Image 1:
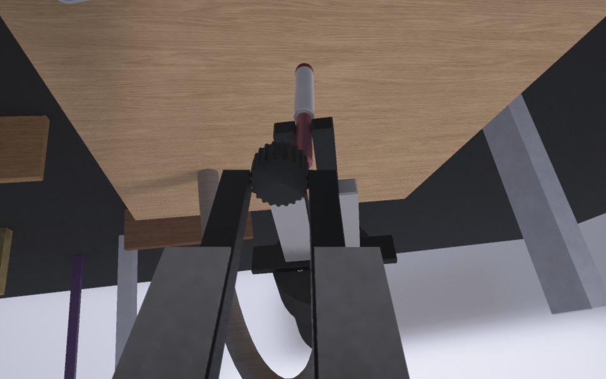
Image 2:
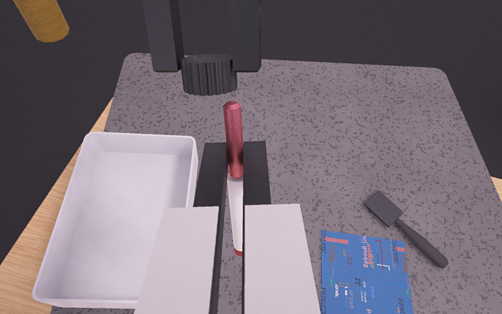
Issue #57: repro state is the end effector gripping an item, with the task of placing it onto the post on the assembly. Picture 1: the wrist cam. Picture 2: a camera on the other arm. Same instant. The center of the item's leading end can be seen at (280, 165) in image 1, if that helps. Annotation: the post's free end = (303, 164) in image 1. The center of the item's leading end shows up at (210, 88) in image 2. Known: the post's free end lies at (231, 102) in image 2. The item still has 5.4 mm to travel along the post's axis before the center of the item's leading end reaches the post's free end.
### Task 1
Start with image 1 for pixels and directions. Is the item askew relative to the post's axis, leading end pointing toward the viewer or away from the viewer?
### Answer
away
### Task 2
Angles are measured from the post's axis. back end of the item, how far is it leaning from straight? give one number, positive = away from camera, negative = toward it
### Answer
-6°
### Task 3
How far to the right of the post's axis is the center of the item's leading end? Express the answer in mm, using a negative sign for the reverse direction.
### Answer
-10.6
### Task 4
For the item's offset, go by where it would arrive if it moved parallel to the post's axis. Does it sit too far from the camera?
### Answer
No.
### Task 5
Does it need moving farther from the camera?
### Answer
Yes.
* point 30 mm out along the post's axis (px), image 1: (303, 209)
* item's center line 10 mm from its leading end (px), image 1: (279, 177)
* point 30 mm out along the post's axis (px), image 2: (226, 36)
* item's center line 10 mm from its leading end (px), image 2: (209, 67)
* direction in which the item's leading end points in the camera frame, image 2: [0.02, 0.90, 0.44]
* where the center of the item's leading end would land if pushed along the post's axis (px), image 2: (211, 99)
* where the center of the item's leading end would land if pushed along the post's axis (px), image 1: (281, 158)
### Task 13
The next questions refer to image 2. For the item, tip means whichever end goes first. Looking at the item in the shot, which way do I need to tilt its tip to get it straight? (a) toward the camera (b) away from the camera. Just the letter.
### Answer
b
